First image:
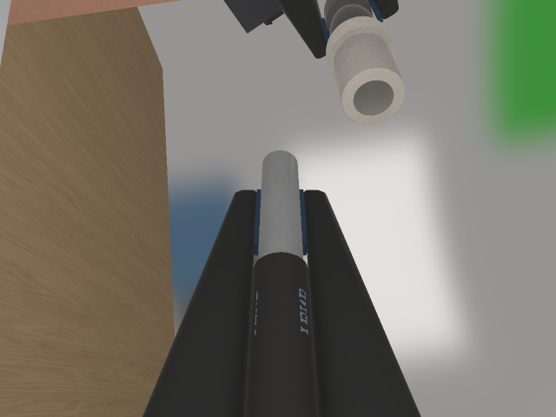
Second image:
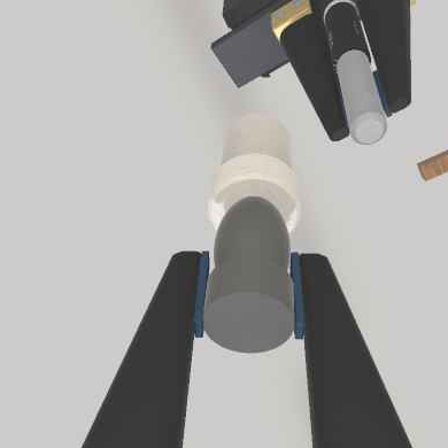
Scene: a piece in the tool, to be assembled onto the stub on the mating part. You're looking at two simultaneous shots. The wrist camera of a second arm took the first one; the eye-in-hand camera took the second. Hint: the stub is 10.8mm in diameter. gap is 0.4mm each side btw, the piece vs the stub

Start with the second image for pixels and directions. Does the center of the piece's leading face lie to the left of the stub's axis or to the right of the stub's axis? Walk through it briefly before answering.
Leading end at [257, 143], stub at [369, 131]
Gap along the axis ≈ 7.1 mm
Pushed straight on, it lands at [257, 129]
Its miss has a component of 110.7 px left
Scale that way ≈ 3.48 px/mm
Offset = 110.7 / 3.48 = 31.8 mm
So: left
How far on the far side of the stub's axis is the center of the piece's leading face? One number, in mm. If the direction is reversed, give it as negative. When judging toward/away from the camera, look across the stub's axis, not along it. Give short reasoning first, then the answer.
The second image: leading end at [257, 143], stub at [369, 131]
The first image: leading end at [373, 98], stub at [280, 162]
Let g be the gap along the axis, d the offset away from the second image's camera, and s the offset to the right in the second image
s ≈ -31.8 mm
In the second image it looks -6.0 mm out along the axis: 0.56 g + 0.82 d + 0.14 s = -6.0
In the first image it looks 18.4 mm out along the axis: 0.59 g - 0.76 d - 0.28 s = 18.4
Solving: g = 7.3 mm, d = -6.9 mm
So: -6.9
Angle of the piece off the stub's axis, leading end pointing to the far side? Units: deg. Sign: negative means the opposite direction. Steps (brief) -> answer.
If it were straight, the piece would be seen about 34° from end-on
It's seen about 31° from end-on
Its tail end leans 34 - 31 = 3° to the near side, so its leading end points to the far side
So: 3
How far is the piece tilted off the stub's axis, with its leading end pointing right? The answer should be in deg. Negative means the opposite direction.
1
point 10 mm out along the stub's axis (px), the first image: [279, 144]
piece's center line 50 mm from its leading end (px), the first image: [351, 27]
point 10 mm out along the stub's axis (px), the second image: [374, 151]
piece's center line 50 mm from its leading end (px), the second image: [251, 263]
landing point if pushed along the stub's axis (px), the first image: [377, 110]
